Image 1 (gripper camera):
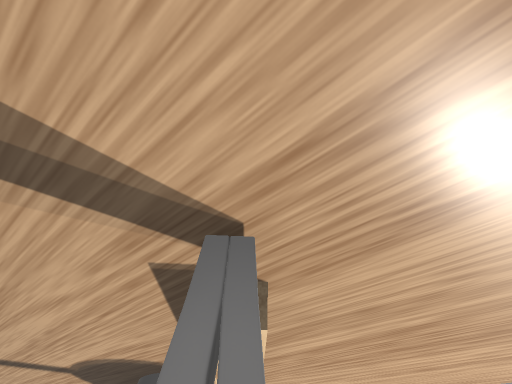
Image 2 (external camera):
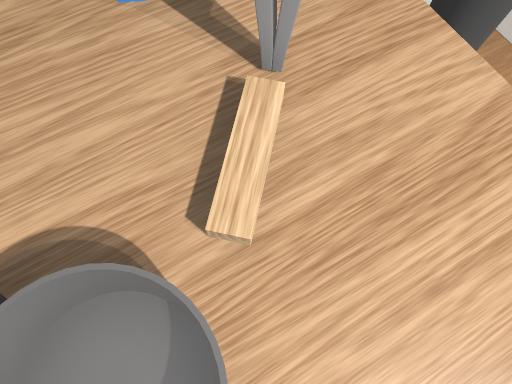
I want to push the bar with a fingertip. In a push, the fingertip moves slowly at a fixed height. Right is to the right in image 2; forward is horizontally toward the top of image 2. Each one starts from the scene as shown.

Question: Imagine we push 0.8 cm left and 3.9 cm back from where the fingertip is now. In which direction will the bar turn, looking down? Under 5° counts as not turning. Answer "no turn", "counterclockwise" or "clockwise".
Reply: no turn

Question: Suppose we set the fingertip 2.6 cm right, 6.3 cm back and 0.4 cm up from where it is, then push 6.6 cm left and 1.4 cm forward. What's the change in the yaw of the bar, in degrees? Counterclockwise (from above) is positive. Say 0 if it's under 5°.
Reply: 41
